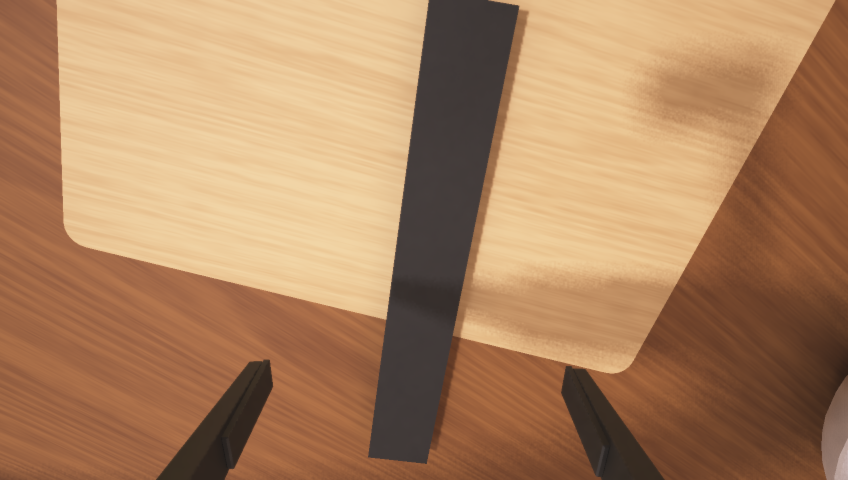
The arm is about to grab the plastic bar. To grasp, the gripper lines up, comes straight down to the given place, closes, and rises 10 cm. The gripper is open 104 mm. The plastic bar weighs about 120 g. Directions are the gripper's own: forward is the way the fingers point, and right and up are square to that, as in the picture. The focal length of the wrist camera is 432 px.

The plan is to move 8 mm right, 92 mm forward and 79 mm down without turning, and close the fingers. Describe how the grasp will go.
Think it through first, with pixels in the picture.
Open fingertips: (347, 378) and (514, 382)
Their height above the table: 3 mm
Way in: clear.
The fingers overlap it by 10 mm from their tips.
Width at the pads: 38 mm
Once gripped, the pads press on it head-on.
Weight: about 120 g
Center of mass: (427, 273), 76 mm horizontally from the middle of where it's gripped
The pads can hold that.
Answer: It's held firmly, and lifts cleanly.
